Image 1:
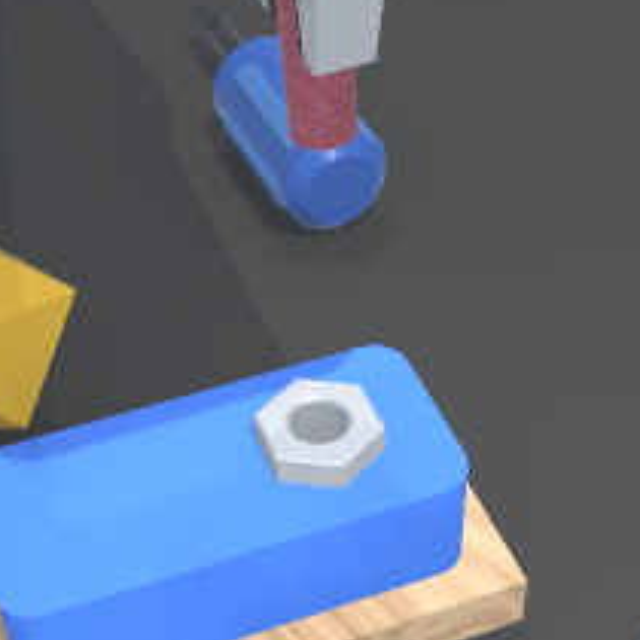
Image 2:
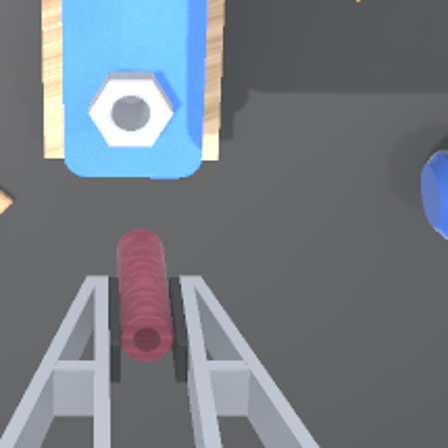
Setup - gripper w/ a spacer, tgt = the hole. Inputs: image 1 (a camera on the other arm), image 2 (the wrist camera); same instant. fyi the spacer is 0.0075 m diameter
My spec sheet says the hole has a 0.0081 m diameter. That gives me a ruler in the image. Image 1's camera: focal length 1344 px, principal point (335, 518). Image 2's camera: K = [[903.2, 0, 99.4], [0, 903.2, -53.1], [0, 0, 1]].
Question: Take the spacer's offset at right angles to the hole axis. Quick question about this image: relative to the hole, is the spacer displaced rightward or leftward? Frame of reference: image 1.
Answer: It's displaced rightward.
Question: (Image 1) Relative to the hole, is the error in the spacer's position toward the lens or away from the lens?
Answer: Away from the lens
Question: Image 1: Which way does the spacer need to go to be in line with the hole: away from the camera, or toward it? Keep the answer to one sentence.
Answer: It needs to go toward the camera.
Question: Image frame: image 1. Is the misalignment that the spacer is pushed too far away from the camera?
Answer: Yes
